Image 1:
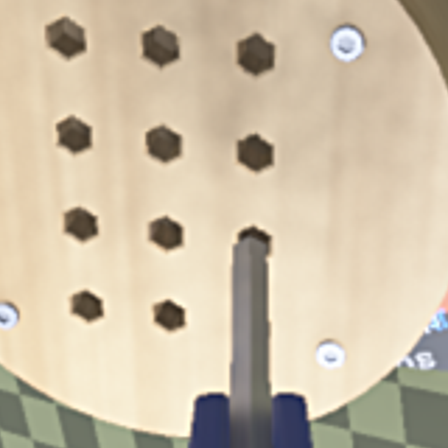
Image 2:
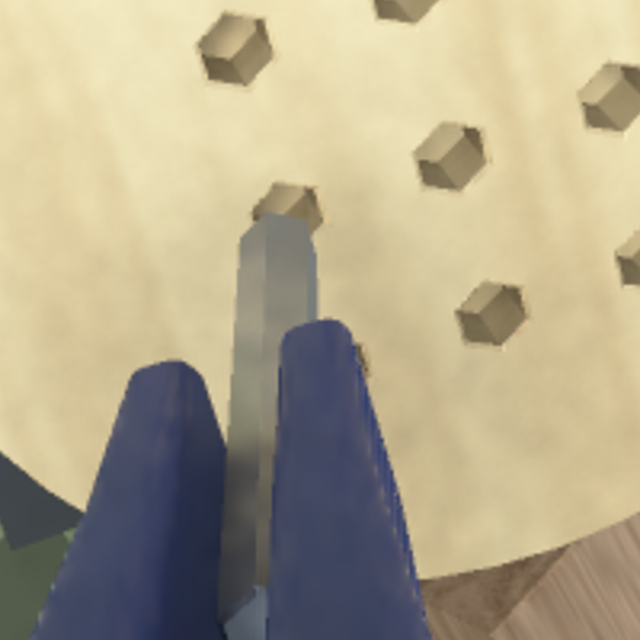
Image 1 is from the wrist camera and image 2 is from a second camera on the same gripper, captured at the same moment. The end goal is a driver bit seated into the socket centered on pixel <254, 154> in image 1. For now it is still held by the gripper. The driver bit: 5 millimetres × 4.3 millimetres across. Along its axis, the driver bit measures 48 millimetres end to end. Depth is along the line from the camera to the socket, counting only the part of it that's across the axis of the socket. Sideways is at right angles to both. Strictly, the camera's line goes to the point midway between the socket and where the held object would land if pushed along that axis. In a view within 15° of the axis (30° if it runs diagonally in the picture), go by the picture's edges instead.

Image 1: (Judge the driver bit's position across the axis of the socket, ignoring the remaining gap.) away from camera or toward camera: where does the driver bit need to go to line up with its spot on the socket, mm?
toward camera, 4.5 mm
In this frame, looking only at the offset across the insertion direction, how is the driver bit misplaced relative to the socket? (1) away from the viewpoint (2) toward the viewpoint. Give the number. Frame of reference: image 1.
1
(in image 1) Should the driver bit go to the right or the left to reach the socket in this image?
The left
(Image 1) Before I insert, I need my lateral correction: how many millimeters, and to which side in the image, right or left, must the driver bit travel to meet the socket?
4.7 mm, left
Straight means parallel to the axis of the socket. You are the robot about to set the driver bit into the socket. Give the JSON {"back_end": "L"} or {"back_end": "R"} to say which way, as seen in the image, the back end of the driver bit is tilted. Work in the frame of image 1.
{"back_end": "R"}
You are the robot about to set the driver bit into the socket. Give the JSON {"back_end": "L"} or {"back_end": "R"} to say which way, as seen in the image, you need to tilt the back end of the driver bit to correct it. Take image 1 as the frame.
{"back_end": "L"}
